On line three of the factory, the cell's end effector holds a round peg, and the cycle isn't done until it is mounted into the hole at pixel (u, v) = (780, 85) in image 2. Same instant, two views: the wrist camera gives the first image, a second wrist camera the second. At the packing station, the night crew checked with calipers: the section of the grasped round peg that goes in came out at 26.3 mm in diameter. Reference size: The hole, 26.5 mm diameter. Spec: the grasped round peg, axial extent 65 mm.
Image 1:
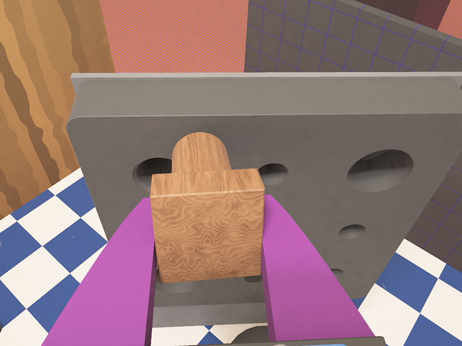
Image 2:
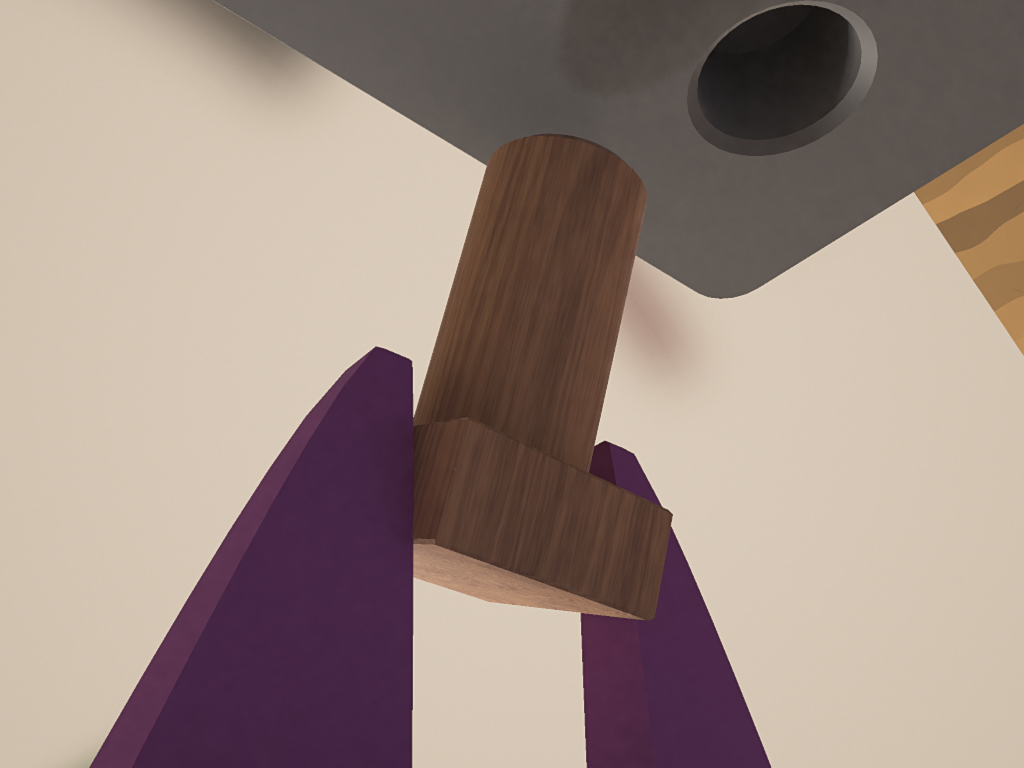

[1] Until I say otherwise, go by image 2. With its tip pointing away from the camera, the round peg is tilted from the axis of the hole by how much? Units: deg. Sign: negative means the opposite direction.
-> -8

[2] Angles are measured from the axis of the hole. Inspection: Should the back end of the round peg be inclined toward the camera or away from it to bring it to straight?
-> The back end should be inclined 8° toward the camera.

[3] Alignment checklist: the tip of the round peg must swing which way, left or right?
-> left

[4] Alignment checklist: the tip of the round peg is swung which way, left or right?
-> right

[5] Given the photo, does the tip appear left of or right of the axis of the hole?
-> Left

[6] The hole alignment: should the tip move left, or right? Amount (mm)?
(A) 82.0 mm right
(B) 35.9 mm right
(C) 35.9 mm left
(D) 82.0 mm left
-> B
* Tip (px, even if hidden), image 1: (199, 156)
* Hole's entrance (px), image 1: (160, 176)
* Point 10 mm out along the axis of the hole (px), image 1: (159, 190)
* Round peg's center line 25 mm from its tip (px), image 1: (202, 181)
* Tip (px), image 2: (568, 177)
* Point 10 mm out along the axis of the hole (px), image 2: (794, 126)
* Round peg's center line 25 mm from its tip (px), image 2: (533, 315)
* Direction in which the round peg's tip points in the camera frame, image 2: [0.23, -0.91, 0.33]
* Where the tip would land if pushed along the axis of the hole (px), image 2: (562, 126)
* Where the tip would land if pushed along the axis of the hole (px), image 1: (199, 138)
